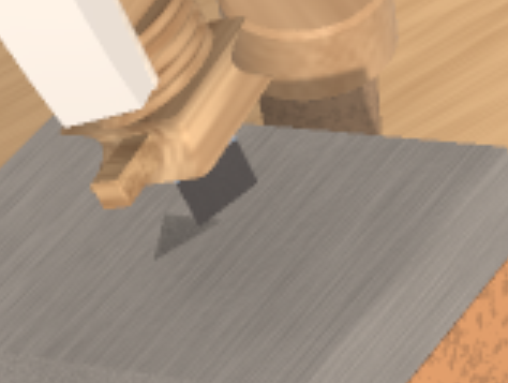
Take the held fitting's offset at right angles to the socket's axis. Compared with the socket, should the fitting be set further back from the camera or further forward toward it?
Further back
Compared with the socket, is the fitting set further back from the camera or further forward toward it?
Further forward
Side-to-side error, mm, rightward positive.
7 mm
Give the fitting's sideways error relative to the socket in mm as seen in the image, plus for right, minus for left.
+7 mm
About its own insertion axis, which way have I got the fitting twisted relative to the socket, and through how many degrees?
Counterclockwise, through 13 degrees.
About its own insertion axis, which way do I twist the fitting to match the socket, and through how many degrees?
Clockwise, through 13 degrees.
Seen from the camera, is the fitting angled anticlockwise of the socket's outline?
Yes
